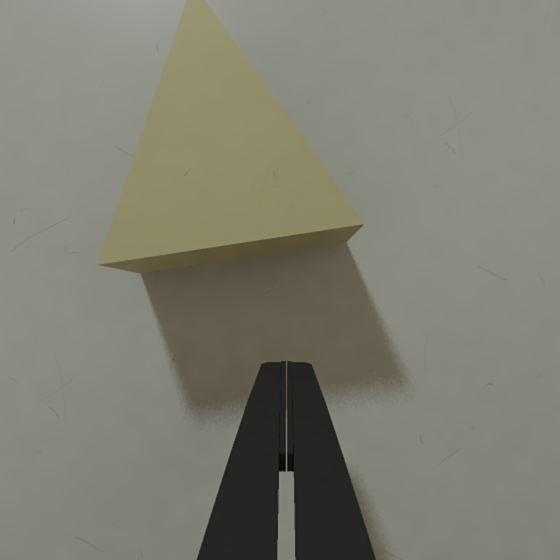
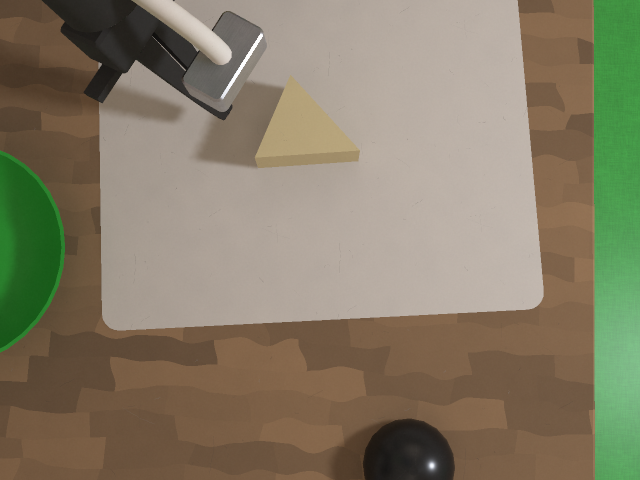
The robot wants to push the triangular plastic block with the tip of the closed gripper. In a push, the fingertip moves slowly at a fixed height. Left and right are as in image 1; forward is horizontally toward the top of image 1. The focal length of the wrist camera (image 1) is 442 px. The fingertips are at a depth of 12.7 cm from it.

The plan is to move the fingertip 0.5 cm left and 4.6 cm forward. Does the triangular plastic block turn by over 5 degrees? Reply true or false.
true

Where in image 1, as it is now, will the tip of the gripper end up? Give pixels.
(269, 209)

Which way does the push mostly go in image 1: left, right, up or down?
up

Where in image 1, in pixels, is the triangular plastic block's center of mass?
(226, 174)

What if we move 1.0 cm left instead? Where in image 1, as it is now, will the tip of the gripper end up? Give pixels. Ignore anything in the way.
(253, 368)

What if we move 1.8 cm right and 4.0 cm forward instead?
(346, 228)
